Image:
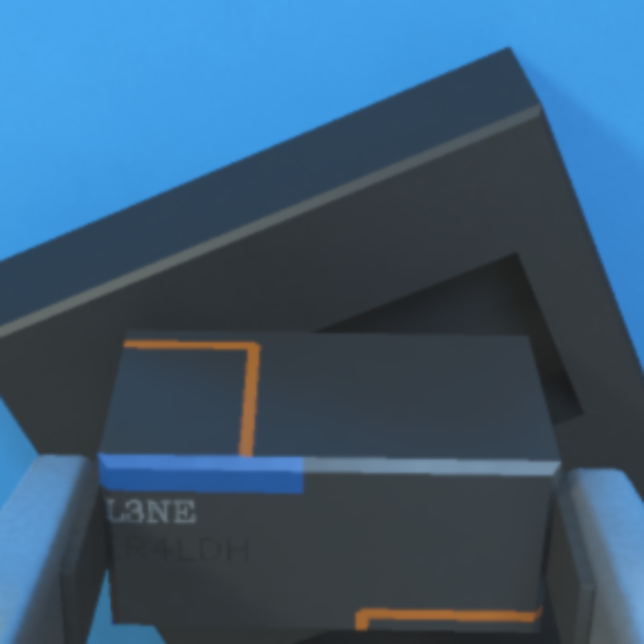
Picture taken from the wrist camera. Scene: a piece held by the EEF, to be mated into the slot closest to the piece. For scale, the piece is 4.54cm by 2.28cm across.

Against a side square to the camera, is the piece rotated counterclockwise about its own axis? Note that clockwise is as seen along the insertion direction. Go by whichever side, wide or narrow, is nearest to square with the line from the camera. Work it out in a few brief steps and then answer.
Across its leading end, its midline runs from [142, 406] to [509, 412]
Square to the camera, that would run from [142, 410] to [510, 408]
So it's rolled about 2° clockwise
Answer: no

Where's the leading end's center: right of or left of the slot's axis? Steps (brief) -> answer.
Leading end at [325, 409], slot at [365, 407]
Gap along the axis ≈ 2.5 mm
Pushed straight in, it lands at [324, 397]
Its miss has a component of 39.8 px left
Scale that way ≈ 8.32 px/mm
Offset = 39.8 / 8.32 = 4.8 mm
Answer: left

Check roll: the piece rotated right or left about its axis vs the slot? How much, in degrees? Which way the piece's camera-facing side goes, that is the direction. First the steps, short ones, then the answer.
Across its leading end, its midline runs from [142, 406] to [509, 412]
Matched to the slot, that would run from [161, 466] to [499, 349]
So it's rolled about 24° right
Answer: right, 24°

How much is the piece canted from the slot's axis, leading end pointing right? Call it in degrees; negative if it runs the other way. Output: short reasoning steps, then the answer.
Leading end at [325, 409]
20 mm back along its center line: [326, 524]
If it were straight, that would be at [337, 522]
The difference has a component of 10.6 px left
At about 9.58 px/mm, that's 10.6 / 9.58 = 1.1 mm
Its back end leans asin(1.1 / 20) = 3° that way, so its leading end points right
Answer: 3

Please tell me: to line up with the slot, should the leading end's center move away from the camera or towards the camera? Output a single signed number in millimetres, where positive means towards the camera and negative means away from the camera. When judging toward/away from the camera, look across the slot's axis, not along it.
-2.2

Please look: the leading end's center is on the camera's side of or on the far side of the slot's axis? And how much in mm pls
camera's side, 2.2 mm

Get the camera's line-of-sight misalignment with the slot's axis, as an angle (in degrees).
36°
